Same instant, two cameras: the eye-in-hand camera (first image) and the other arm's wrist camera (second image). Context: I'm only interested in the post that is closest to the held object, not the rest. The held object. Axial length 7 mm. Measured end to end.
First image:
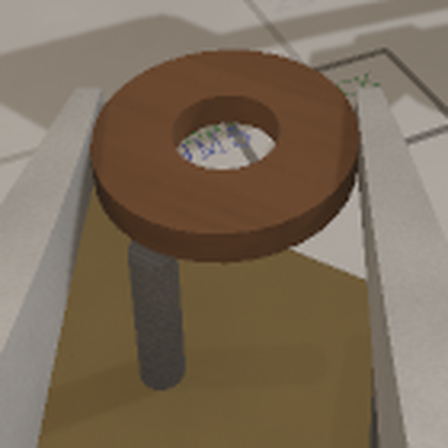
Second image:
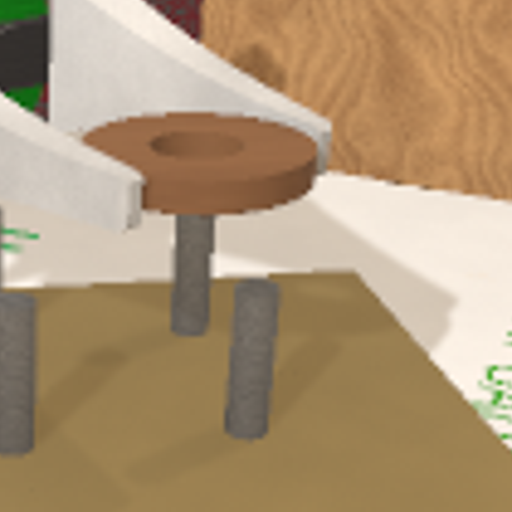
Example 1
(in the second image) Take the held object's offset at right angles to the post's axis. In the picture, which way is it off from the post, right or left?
left
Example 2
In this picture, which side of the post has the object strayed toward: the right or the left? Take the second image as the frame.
It has strayed toward the left.
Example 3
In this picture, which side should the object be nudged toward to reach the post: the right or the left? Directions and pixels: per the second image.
It should be nudged toward the right.
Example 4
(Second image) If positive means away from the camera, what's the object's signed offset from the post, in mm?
-8 mm
